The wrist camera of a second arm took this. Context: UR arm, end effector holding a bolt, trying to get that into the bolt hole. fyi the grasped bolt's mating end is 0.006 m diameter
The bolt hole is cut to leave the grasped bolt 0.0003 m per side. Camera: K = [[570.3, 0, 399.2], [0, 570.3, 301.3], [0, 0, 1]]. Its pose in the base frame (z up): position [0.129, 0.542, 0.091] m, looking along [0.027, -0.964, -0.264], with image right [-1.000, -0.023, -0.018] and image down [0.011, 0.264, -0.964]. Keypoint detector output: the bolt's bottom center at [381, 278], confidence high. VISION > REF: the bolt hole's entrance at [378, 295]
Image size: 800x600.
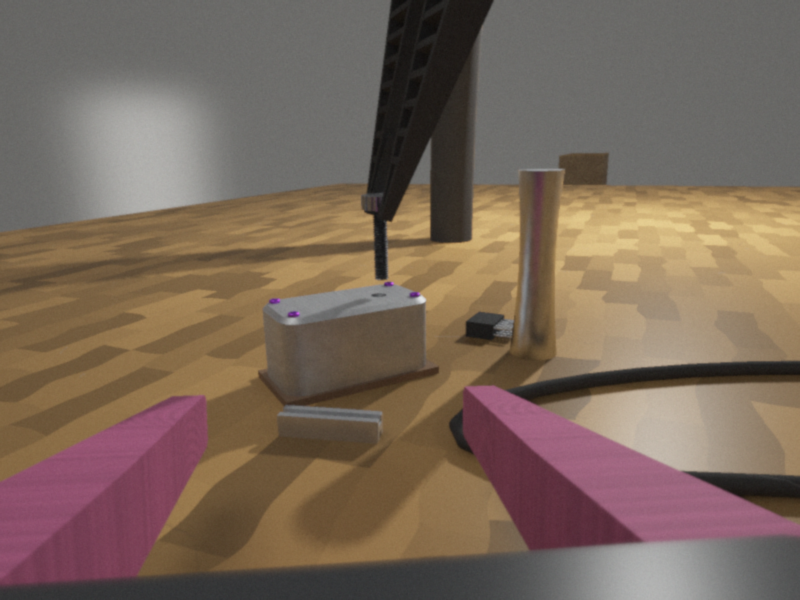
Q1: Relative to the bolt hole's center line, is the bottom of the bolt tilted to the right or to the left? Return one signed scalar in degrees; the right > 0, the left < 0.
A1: 0
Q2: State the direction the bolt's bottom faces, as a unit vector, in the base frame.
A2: [0.00, -0.04, -1.00]
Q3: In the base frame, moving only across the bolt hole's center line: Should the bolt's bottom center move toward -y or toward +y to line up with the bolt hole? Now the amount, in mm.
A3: +y, 1 mm
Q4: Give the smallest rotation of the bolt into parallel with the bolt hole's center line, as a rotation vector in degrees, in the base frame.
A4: [2, 0, 0]
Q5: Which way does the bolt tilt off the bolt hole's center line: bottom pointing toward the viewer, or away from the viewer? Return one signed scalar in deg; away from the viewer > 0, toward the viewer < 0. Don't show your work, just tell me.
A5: 2
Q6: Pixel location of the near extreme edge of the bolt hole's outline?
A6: [378, 297]
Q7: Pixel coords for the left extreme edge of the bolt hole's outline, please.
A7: [370, 295]
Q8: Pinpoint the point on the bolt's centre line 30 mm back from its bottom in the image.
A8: [379, 204]
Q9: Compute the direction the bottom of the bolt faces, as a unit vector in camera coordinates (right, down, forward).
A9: [0.02, 0.95, 0.30]
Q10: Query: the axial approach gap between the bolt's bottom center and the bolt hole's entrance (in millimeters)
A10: 7 mm
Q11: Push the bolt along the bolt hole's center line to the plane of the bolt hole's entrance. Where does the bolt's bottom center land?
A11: [382, 294]
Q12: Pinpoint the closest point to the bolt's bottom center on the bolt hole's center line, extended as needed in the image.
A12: [378, 279]
